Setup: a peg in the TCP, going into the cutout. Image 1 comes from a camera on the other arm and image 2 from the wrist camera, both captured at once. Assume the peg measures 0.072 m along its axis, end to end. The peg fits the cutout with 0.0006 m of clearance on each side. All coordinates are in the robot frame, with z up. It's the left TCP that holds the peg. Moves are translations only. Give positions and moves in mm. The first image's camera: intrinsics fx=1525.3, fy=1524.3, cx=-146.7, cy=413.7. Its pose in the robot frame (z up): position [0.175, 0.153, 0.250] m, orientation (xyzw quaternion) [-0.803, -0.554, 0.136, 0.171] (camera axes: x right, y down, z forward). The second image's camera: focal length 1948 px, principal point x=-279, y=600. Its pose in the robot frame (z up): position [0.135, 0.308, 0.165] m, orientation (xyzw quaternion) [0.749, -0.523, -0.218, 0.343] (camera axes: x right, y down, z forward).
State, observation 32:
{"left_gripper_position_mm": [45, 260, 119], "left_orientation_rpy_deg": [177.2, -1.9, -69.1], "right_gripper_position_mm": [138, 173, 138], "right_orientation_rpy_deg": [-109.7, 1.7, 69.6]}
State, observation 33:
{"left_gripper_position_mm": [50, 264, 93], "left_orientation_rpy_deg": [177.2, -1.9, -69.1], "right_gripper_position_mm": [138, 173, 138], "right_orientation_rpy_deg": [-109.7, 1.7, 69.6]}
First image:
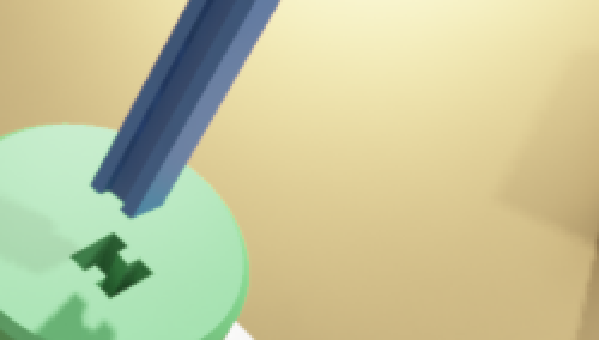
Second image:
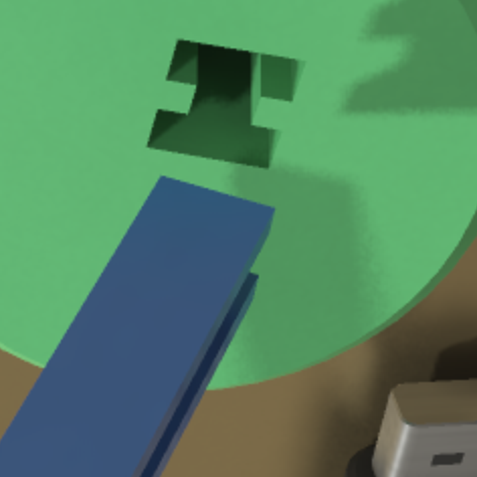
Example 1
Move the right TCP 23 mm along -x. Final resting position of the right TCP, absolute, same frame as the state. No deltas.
[115, 173, 138]
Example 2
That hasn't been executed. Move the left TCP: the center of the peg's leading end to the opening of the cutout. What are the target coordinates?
[54, 262, 80]
